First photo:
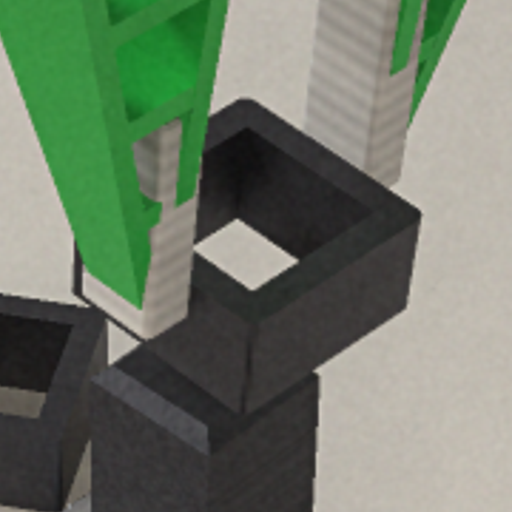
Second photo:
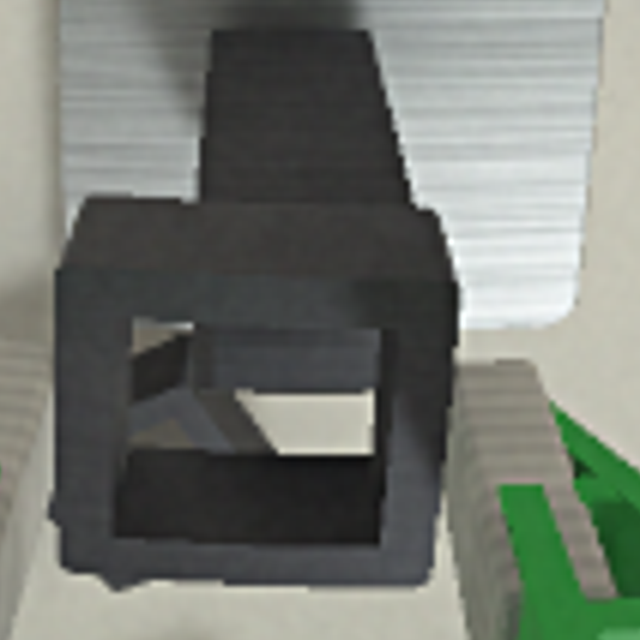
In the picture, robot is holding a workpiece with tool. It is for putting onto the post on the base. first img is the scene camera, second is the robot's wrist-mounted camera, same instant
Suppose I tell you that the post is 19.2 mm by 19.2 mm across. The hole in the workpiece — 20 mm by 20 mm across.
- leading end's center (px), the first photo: [239, 299]
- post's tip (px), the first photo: [205, 364]
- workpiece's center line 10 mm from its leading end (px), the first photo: [246, 232]
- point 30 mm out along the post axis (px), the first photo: [208, 158]
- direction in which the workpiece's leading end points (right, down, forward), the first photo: [-0.05, 0.66, 0.75]
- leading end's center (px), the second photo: [254, 354]
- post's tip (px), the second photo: [303, 318]
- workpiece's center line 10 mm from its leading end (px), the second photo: [251, 415]
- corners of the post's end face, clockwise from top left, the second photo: [216, 243], [395, 244], [386, 387], [215, 386]
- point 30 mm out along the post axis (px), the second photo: [318, 531]
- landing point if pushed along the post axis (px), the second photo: [254, 306]
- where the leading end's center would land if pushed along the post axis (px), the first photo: [237, 351]

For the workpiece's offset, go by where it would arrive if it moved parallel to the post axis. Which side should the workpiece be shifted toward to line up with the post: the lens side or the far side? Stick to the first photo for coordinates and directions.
the lens side

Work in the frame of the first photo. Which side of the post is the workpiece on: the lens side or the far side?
the far side

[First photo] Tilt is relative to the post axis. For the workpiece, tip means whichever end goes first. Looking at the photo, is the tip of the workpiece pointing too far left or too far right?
It's pointing too far left.

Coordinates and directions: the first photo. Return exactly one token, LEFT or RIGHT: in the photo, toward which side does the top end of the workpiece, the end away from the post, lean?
RIGHT

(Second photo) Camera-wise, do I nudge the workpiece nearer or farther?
farther

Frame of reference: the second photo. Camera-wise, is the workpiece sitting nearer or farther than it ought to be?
nearer
